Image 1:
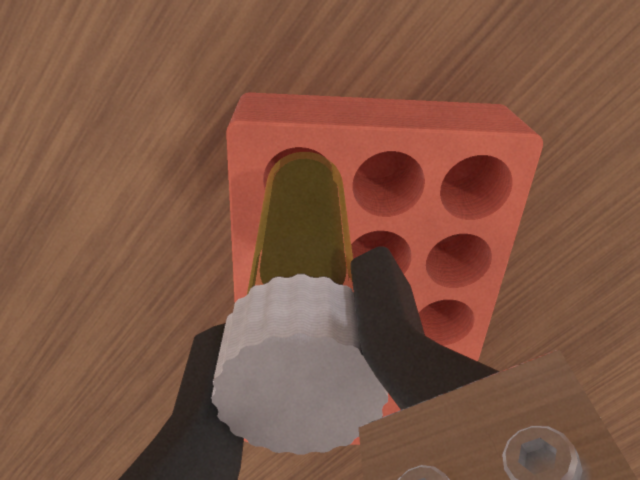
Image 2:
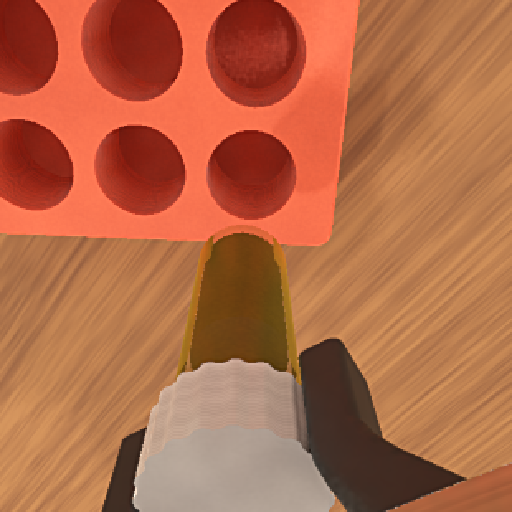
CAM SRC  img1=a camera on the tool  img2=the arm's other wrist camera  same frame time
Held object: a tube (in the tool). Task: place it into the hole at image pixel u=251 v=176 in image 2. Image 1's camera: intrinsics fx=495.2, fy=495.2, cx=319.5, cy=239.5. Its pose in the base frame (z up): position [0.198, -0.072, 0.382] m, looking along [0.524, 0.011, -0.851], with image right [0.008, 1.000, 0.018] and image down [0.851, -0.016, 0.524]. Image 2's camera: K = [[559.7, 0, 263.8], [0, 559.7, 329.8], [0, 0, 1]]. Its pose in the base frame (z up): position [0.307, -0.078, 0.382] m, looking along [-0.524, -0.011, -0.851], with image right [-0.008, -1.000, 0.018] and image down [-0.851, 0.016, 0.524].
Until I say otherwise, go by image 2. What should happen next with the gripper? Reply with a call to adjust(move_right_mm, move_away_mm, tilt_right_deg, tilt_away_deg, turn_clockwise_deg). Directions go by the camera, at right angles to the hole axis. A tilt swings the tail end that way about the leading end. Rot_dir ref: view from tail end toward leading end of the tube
adjust(1.6, -11.7, 0, 0, 0)
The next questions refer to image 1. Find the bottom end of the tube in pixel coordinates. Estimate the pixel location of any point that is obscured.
(304, 186)
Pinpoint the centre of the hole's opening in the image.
(299, 181)
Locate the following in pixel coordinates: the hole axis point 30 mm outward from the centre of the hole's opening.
(297, 229)
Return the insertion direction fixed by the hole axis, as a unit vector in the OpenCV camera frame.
[-0.02, -0.52, 0.85]
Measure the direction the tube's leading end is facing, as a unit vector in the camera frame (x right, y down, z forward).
[-0.02, -0.53, 0.85]
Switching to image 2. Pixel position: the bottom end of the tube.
(242, 264)
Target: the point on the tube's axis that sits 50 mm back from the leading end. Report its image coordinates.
(237, 405)
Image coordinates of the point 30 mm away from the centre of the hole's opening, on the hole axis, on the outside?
(251, 218)
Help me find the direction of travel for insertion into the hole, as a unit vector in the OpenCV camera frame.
[-0.02, -0.52, 0.85]
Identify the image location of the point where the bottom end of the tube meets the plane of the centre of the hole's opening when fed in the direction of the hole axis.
(244, 220)
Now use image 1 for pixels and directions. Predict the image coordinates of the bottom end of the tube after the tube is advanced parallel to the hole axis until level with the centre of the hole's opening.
(305, 146)
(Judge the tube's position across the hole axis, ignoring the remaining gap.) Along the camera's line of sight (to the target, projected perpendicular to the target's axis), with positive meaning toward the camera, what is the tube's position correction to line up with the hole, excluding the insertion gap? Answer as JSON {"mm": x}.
{"mm": -11.7}
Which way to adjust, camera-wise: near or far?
Far.
